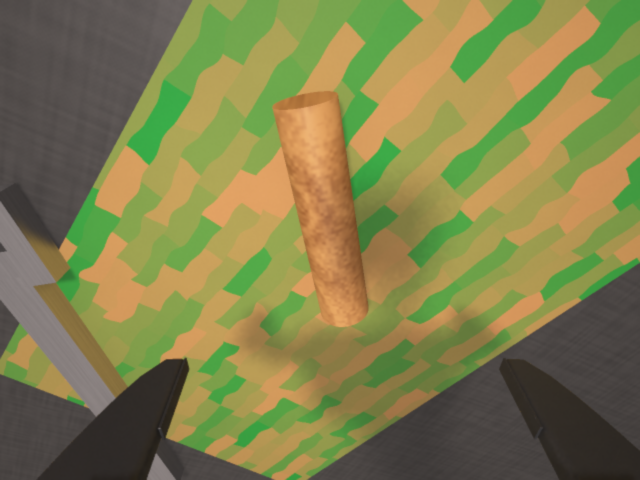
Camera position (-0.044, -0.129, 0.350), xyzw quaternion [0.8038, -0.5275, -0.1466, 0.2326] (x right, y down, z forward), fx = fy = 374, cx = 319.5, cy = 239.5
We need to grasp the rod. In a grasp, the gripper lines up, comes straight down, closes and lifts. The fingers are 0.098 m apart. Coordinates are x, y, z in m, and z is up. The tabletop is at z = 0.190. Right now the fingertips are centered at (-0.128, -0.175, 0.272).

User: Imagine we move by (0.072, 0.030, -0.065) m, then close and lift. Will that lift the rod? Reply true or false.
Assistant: false
